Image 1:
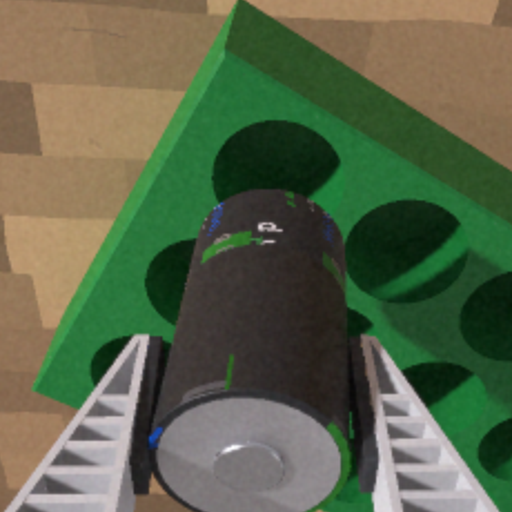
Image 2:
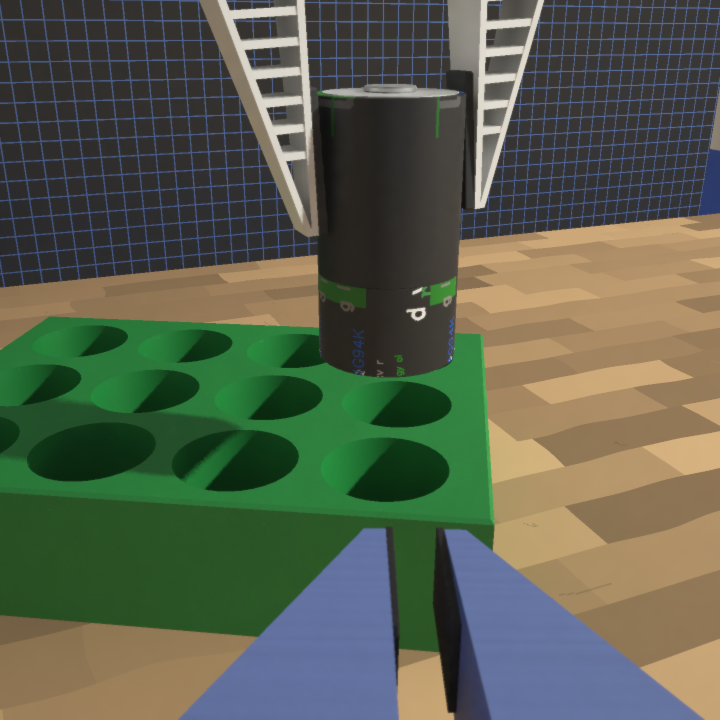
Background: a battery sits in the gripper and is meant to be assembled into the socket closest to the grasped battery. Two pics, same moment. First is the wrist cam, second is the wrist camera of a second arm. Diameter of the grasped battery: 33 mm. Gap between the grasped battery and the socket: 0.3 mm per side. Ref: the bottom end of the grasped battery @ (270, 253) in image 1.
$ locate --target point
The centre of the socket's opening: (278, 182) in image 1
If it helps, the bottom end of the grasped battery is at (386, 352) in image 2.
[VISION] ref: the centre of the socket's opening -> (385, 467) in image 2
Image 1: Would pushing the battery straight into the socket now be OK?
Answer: Yes. It's lined up and straight, so push it straight in.
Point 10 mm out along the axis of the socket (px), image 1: (276, 202)
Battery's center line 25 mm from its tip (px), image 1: (263, 324)
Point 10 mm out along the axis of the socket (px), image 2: (385, 433)
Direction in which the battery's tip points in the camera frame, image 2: [0.00, 0.93, 0.38]
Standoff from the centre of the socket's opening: 32 mm
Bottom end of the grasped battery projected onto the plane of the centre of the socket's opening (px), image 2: (385, 467)
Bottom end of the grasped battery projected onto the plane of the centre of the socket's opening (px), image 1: (278, 182)
